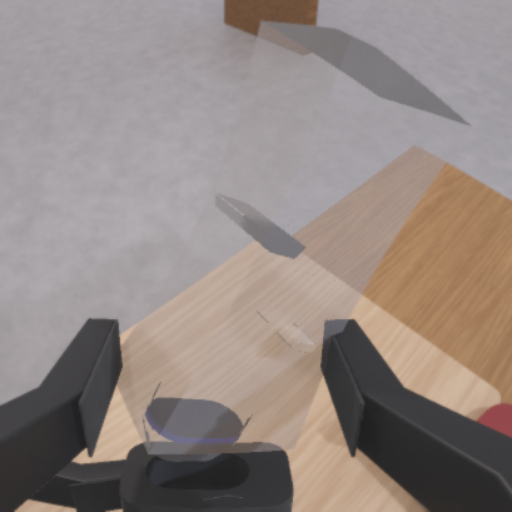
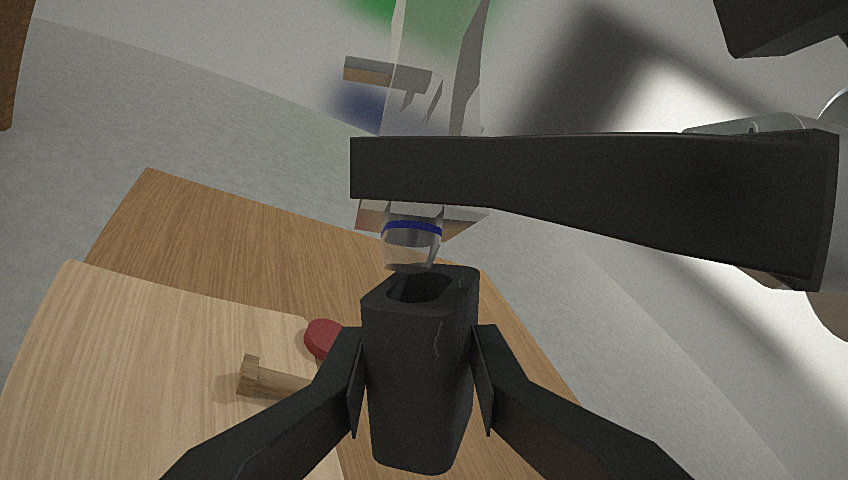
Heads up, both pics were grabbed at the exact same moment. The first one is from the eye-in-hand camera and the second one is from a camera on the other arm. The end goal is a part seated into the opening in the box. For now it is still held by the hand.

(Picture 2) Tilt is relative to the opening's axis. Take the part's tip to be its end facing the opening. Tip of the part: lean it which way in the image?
Right
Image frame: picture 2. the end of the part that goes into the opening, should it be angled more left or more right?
right
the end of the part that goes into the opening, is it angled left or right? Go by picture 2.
left
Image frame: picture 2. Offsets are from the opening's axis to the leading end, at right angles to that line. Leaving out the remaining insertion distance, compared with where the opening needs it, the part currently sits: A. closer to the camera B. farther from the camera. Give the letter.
A
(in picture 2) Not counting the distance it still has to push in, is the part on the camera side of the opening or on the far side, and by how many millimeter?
On the camera side, 2.2 mm.
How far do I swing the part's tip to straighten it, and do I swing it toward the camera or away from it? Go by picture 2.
23.3°, away from the camera
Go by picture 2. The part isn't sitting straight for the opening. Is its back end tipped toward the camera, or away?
Away
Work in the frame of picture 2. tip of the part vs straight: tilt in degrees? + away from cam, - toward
-23.3°
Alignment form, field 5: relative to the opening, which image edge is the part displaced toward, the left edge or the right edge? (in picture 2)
Left edge
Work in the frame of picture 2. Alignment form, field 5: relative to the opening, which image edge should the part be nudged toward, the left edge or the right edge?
Right edge
